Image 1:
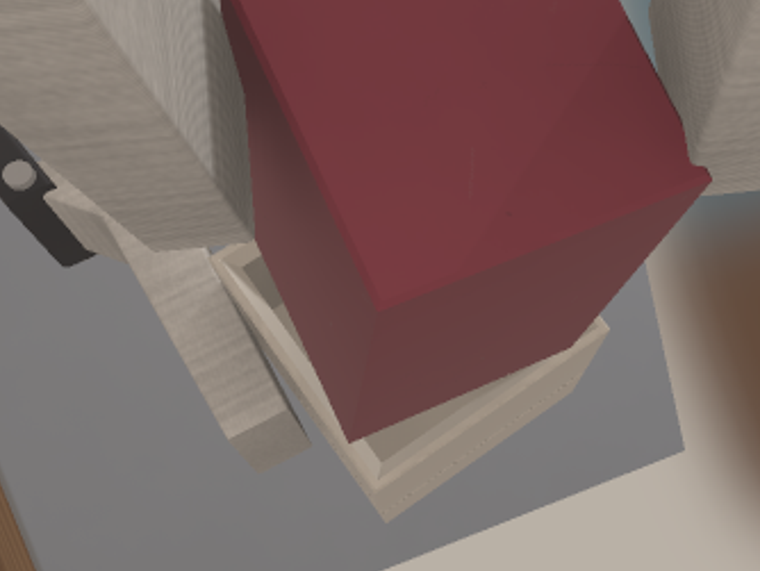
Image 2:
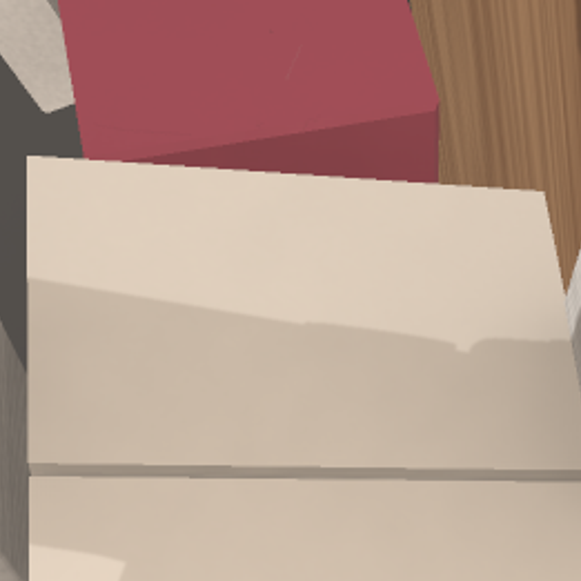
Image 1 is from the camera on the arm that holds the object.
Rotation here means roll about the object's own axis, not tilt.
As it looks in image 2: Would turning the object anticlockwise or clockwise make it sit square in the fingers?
Anticlockwise

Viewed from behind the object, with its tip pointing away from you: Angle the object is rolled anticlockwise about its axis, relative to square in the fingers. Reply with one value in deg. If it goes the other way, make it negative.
19

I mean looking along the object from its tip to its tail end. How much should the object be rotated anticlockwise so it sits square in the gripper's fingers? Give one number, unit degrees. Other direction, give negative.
19

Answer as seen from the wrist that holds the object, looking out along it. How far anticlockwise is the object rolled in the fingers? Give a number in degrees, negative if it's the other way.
19
